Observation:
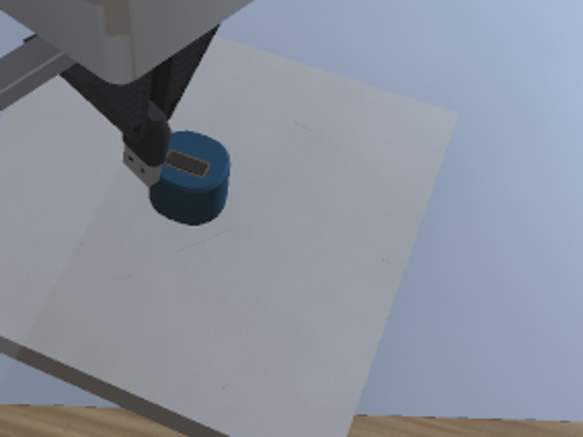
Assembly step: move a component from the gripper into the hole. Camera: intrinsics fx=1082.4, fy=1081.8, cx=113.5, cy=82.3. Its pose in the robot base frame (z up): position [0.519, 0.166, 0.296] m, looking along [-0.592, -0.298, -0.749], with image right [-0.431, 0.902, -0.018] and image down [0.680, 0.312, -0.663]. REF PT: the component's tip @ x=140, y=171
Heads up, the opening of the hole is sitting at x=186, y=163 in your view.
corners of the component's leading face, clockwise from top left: x=121, y=162, x=132, y=154, x=159, y=180, x=148, y=188
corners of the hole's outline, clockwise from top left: x=170, y=150, x=208, y=164, x=202, y=176, x=164, y=162
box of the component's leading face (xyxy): [121, 154, 159, 188]
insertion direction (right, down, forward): [0.02, 0.66, 0.75]
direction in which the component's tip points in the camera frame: [-0.06, 0.62, 0.78]
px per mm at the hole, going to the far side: 2.6
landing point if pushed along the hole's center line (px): x=140, y=175
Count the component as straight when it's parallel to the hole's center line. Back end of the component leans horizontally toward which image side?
Right
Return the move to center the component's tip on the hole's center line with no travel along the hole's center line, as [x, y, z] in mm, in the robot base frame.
[-10.2, 10.8, 0.0]
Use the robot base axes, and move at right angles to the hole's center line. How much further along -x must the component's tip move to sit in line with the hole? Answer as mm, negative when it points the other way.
10
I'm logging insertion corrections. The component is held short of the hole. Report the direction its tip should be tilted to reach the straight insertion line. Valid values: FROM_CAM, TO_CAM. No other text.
TO_CAM
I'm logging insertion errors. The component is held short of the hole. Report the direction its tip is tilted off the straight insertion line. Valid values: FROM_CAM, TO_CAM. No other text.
FROM_CAM
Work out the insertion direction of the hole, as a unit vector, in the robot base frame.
[0.00, 0.00, -1.00]
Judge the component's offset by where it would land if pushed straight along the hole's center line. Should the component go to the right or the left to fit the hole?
It should go to the right.
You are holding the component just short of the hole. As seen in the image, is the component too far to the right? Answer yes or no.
No
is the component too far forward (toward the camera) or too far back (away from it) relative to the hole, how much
too far forward, 5 mm
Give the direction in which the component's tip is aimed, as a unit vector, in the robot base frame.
[-0.02, -0.10, -1.00]
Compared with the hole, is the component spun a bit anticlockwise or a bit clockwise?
clockwise
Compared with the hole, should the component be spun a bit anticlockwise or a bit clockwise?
anticlockwise
